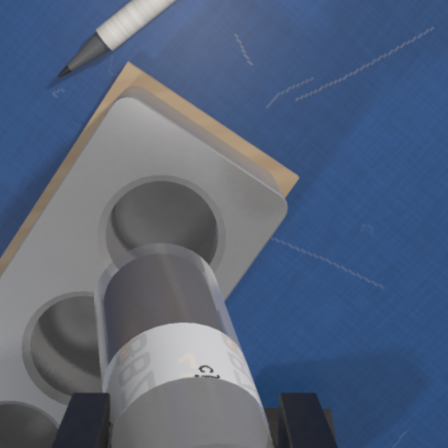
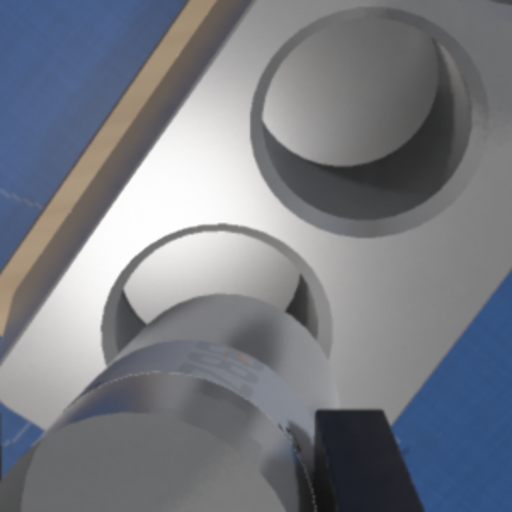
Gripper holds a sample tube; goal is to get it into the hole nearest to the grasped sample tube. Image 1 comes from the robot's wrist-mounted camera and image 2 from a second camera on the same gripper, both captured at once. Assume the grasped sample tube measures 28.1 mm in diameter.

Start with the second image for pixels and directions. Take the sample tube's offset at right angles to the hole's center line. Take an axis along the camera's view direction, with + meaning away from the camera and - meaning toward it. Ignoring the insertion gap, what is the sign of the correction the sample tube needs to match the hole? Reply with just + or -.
+

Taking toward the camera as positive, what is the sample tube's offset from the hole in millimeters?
4.5 mm

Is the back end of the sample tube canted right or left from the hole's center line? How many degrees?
Left, 8°

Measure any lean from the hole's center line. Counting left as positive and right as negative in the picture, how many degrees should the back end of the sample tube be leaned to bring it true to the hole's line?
-8°

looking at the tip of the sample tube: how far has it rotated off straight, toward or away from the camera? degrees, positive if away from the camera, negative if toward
+14°
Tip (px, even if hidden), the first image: [156, 295]
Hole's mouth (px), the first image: [161, 238]
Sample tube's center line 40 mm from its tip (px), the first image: [182, 411]
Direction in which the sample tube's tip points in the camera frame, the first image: [-0.16, -0.42, 0.89]
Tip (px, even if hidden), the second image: [227, 404]
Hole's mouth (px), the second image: [216, 333]
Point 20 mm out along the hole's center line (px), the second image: [222, 393]
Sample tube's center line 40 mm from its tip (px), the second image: [179, 496]
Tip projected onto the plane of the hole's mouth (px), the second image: [217, 304]
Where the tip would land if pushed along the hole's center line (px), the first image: [161, 254]
